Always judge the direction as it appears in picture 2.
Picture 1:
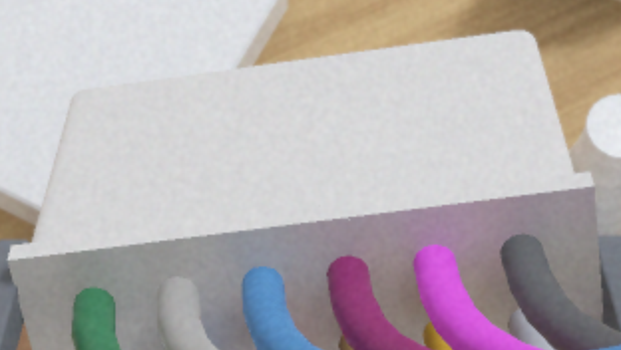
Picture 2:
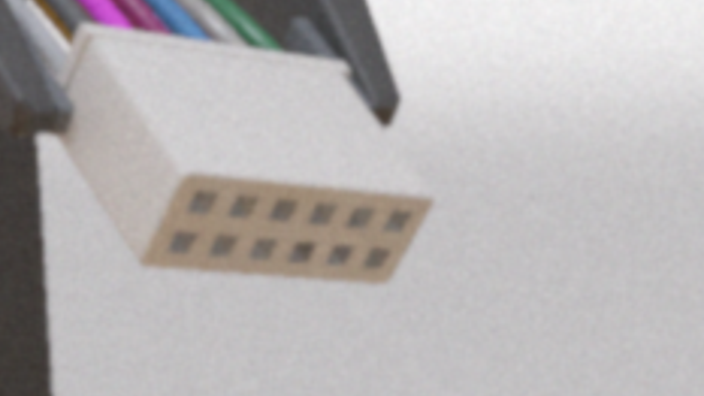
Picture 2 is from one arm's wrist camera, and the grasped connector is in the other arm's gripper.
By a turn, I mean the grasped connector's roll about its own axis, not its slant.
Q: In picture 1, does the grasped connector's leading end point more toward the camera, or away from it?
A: away
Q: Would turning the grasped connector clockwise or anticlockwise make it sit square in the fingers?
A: anticlockwise
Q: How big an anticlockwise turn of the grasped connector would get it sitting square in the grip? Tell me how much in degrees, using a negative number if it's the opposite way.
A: 8
